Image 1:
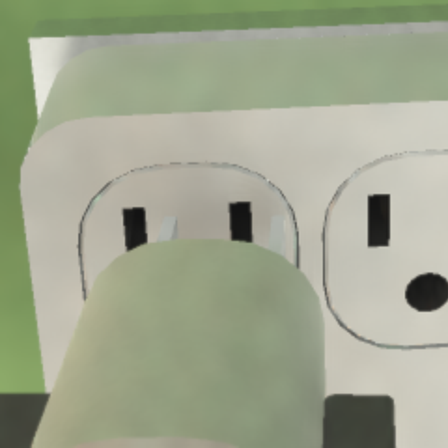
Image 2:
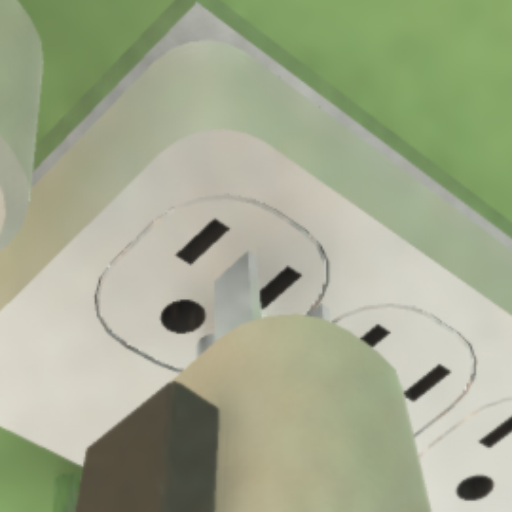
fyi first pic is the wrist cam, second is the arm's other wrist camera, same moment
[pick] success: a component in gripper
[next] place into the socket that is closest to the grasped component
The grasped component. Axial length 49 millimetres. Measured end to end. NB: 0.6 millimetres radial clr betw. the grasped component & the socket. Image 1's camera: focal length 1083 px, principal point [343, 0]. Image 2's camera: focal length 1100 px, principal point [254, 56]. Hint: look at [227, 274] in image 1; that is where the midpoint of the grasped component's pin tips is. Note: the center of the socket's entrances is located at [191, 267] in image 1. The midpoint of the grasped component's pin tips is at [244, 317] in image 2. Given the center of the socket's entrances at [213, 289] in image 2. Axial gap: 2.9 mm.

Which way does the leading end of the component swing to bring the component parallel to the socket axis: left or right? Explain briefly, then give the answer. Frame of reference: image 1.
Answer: Leading end at [227, 274]
20 mm back along its center line: [208, 387]
If it were straight, that would be at [226, 387]
The difference has a component of 18.5 px left
At about 9.71 px/mm, that's 18.5 / 9.71 = 1.9 mm
Its rear end leans asin(1.9 / 20) = 5° that way, so its leading end points right
=> Left
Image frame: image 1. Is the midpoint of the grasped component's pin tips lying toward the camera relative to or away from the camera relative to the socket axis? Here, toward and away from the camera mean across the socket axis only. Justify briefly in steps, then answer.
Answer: Image 1: leading end at [227, 274], socket at [191, 267]
Image 2: leading end at [244, 317], socket at [213, 289]
Let g be the gap along the axis, d the offset away from image 1's camera, and s the offset to the right in image 1
s ≈ 4.5 mm
In image 1 it looks 0.6 mm out along the axis: 0.57 g + 0.82 d - 0.02 s = 0.6
In image 2 it looks 3.6 mm across the axis (right is positive): -0.78 d + 0.62 s = 3.6
Solving: g = 2.7 mm, d = -1.0 mm
=> Toward
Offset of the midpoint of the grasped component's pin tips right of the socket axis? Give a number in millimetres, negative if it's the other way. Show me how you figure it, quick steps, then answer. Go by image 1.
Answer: Leading end at [227, 274], socket at [191, 267]
Gap along the axis ≈ 2.9 mm
Pushed straight in, it lands at [227, 260]
Its miss has a component of 36.7 px right
Scale that way ≈ 8.17 px/mm
Offset = 36.7 / 8.17 = 4.5 mm
=> +4.5
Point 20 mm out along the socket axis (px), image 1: [183, 377]
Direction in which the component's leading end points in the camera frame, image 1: [0.00, -0.35, 0.94]
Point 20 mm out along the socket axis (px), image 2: [227, 410]
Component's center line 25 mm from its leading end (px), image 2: [254, 470]
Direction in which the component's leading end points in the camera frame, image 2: [-0.05, -0.45, 0.89]
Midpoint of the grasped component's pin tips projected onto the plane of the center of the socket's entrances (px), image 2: [242, 302]
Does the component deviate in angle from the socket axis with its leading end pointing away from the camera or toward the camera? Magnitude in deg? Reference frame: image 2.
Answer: Away, 4 deg
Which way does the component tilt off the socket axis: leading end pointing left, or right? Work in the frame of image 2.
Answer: Right
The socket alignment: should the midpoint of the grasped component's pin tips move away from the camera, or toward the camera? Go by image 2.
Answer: Toward
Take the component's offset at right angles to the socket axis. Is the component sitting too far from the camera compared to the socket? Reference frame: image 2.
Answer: Yes
